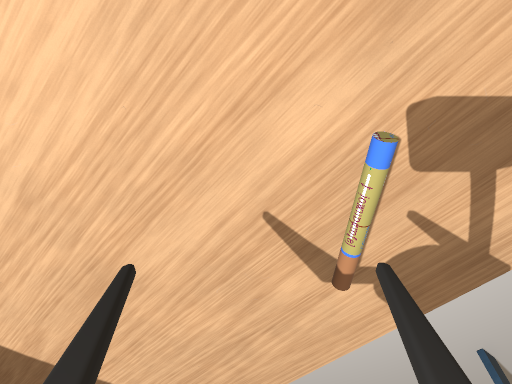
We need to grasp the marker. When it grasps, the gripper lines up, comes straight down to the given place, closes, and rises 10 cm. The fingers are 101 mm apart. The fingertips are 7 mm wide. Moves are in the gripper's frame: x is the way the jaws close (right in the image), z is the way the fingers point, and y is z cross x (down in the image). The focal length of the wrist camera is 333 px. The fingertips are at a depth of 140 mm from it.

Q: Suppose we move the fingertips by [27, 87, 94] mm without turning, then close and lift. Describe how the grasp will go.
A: A finger hits the marker on the way in.

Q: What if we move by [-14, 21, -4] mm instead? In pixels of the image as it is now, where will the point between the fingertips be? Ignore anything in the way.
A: [224, 306]

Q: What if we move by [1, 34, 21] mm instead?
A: [258, 281]

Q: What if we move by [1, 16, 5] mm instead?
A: [257, 283]

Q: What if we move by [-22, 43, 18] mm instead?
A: [215, 297]

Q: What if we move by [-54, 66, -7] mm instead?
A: [151, 367]

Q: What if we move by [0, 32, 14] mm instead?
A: [256, 290]

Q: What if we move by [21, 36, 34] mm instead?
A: [293, 266]
